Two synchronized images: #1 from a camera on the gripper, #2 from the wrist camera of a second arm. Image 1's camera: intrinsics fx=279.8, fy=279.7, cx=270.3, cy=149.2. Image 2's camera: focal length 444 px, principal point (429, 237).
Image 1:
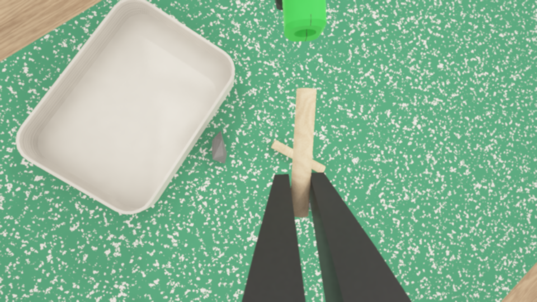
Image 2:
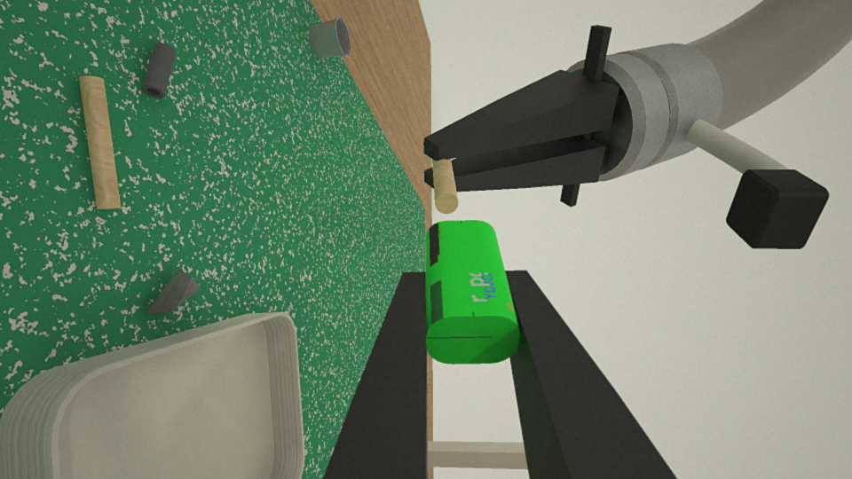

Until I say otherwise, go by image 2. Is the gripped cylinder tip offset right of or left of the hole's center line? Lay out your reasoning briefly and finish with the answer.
Tip at (446, 203), hole at (463, 238)
Gap along the axis ≈ 25.2 mm
Pushed straight in, it lands at (449, 238)
Its miss has a component of 13.7 px left
Scale that way ≈ 2.79 px/mm
Offset = 13.7 / 2.79 = 4.9 mm
Answer: left

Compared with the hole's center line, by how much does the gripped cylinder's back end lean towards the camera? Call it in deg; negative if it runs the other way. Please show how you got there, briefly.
Tip at (446, 203)
50 mm back along its center line: (441, 163)
If it were straight, that would be at (442, 153)
The difference has a component of 9.6 px farther from the camera
At about 1.84 px/mm, that's 9.6 / 1.84 = 5.2 mm
Its back end leans asin(5.2 / 50) = 6° that way, so its tip points closer to the camera
Answer: -6

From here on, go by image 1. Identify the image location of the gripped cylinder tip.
(306, 89)

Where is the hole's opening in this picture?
(305, 33)

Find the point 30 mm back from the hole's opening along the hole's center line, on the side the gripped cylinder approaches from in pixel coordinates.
(307, 98)

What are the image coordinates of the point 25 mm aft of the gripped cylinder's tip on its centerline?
(303, 140)

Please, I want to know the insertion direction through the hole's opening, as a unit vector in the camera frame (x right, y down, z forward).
[-0.05, -1.00, -0.06]

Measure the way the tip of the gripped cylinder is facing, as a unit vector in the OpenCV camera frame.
[0.05, -1.00, -0.06]

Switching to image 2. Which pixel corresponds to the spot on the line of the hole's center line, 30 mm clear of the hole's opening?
(458, 197)

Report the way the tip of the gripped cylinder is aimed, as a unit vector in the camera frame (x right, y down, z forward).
[0.01, 0.47, -0.88]

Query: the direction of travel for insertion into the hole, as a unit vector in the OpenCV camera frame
[0.01, 0.56, -0.83]

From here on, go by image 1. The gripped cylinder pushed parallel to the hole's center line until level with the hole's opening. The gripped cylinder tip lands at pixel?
(304, 36)

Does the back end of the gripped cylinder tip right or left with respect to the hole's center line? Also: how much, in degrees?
6° left

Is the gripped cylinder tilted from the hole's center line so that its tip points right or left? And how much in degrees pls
6° right
